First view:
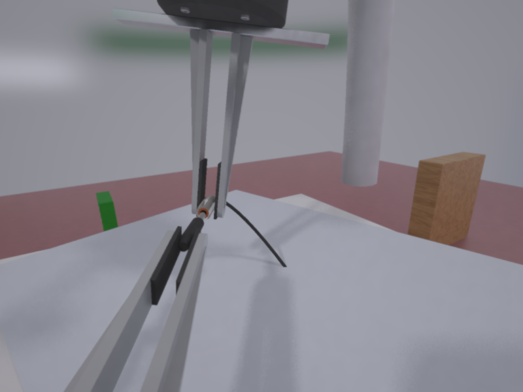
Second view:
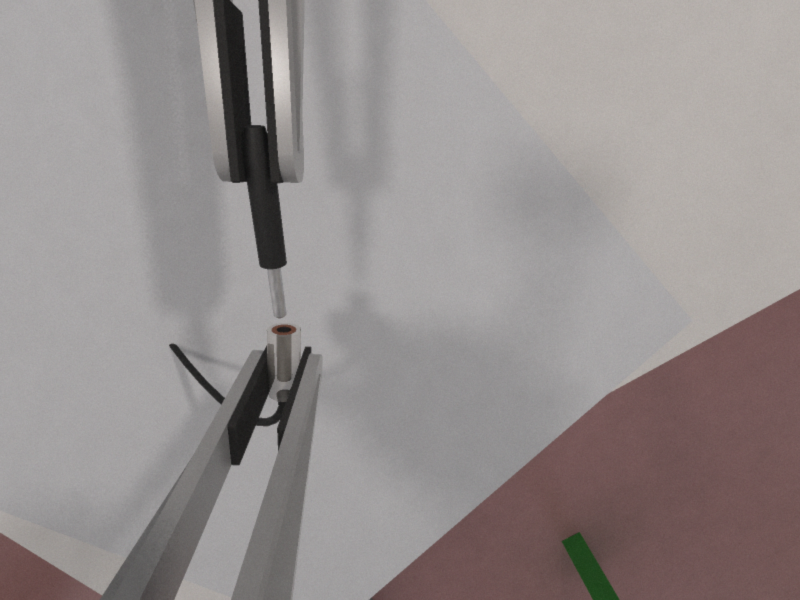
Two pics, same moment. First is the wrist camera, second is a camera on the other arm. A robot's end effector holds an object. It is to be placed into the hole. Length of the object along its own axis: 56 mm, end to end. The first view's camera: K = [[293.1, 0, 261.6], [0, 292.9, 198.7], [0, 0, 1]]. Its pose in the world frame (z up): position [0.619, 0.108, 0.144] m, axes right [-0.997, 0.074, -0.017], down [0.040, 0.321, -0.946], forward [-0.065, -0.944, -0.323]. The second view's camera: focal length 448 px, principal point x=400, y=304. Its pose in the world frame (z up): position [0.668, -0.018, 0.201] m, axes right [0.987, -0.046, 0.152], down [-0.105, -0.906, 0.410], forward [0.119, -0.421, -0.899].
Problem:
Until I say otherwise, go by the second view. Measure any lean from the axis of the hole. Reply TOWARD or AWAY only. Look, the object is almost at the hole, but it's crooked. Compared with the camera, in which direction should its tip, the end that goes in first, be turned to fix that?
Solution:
TOWARD
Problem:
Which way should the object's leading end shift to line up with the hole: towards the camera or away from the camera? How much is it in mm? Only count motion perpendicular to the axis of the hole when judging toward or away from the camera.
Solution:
Away, 0.8 mm
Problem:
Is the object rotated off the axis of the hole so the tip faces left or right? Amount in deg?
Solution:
Right, 5.9°
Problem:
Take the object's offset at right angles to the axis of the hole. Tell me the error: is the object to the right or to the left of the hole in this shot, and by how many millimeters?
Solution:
To the left, 1.1 millimeters
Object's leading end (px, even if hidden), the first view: x=202, y=214
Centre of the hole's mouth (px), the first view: x=203, y=213
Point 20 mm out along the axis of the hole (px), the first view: x=195, y=225
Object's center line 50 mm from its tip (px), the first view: x=185, y=242
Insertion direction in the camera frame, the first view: [0.07, -0.36, 0.93]
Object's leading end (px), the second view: x=280, y=316
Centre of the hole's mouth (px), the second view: x=283, y=329
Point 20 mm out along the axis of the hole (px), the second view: x=283, y=270
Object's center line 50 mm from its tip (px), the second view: x=257, y=150
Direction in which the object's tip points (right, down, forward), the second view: [-0.02, 0.87, 0.50]
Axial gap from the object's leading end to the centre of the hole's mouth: 5.2 mm
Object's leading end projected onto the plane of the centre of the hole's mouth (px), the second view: x=280, y=330
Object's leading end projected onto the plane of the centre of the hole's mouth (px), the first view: x=204, y=211
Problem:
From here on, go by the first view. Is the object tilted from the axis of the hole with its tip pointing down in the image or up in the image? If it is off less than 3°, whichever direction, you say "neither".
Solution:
Down
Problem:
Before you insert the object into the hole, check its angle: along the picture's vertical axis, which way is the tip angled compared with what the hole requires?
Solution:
Down
